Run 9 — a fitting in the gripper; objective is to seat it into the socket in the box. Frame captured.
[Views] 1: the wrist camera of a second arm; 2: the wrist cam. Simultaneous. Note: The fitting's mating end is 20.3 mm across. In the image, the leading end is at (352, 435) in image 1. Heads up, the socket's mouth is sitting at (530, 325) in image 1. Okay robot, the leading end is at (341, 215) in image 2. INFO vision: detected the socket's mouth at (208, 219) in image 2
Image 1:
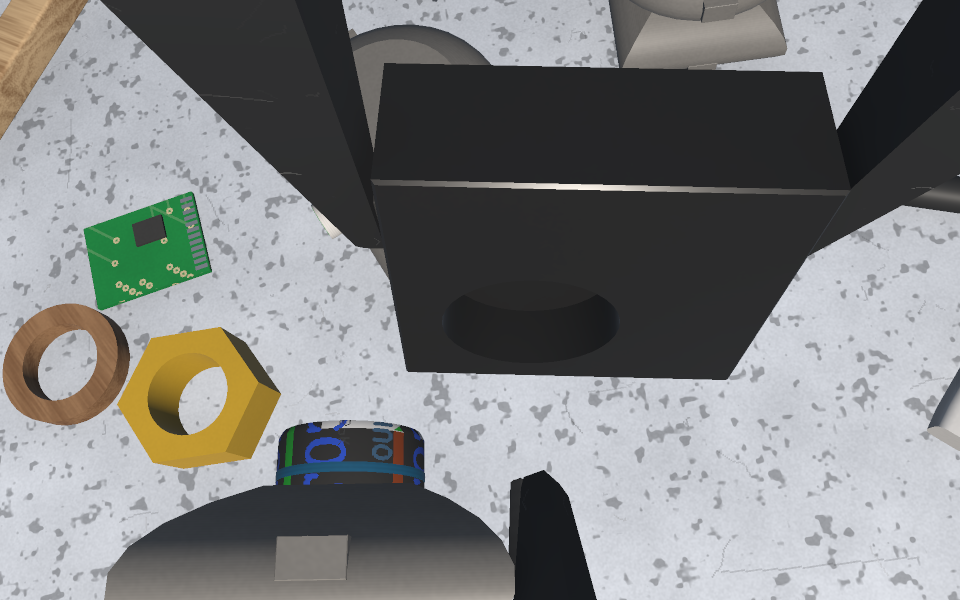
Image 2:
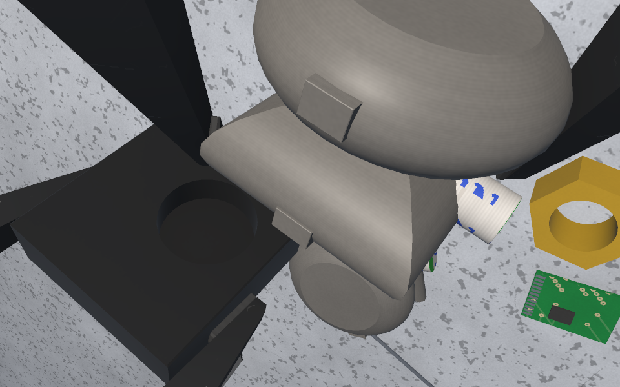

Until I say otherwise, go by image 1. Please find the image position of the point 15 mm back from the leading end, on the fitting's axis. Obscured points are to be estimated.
(348, 546)

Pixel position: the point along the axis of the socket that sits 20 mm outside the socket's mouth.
(530, 477)

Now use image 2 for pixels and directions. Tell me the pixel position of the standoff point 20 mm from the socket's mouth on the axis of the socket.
(210, 168)

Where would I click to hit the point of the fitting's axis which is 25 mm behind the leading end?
(377, 132)

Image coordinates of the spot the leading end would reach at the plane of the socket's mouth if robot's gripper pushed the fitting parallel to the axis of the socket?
(332, 236)

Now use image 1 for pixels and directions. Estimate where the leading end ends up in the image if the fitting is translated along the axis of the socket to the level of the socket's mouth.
(359, 374)

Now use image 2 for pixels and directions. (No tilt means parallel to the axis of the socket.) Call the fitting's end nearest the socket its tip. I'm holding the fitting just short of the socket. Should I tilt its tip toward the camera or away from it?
Away from the camera.

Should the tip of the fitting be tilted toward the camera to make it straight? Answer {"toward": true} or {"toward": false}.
{"toward": false}

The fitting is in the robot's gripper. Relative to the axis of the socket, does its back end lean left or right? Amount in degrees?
2° right

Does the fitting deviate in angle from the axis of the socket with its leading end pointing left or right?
Left

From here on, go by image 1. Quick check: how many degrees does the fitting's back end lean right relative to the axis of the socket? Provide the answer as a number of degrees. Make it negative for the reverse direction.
3

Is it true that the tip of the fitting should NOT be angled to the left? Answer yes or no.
yes
